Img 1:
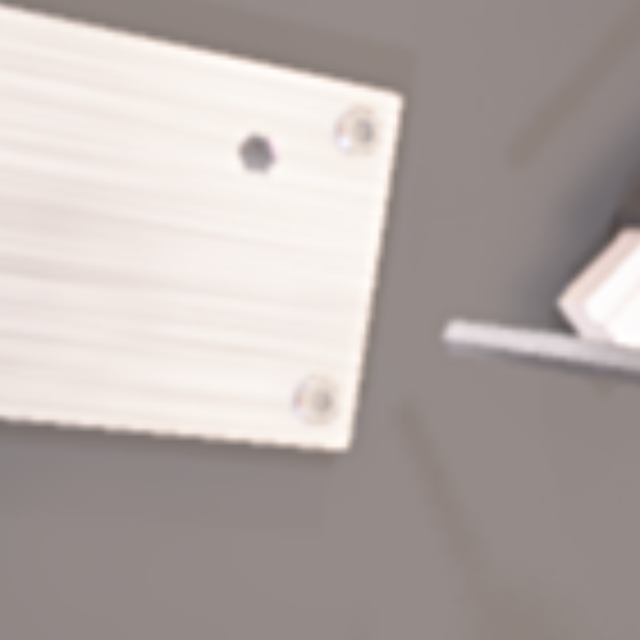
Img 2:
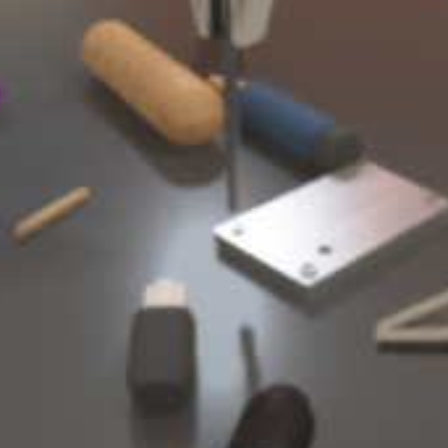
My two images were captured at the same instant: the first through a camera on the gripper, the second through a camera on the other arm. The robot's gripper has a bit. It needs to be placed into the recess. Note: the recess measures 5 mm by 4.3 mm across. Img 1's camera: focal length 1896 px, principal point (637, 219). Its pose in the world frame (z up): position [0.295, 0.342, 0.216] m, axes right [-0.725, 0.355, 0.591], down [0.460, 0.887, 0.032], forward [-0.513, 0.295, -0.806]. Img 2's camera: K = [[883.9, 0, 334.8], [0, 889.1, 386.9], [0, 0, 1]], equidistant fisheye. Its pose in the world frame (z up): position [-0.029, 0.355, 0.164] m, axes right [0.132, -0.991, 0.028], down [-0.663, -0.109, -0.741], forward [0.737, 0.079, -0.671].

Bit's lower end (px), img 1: (458, 337)
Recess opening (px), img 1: (259, 153)
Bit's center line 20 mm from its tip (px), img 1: (552, 352)
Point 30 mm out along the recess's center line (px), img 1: (380, 154)
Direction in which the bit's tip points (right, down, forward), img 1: [-0.59, -0.03, 0.81]
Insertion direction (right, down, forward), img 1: [-0.59, -0.03, 0.81]
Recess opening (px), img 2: (324, 249)
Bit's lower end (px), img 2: (235, 209)
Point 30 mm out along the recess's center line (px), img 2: (326, 167)
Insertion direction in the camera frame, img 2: [-0.03, 0.74, 0.67]
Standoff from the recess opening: 16.2 mm
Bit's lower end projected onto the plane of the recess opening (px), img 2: (237, 253)
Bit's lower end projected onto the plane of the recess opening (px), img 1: (392, 326)
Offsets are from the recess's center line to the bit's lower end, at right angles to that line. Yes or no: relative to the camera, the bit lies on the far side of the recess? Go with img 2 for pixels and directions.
No
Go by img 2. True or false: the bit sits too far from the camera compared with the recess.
False
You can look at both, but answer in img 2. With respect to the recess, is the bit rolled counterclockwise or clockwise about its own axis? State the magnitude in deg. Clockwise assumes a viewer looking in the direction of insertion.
Unclear from this view: probably between 12° clockwise and 19° counterclockwise. A closer look or another angle would help.
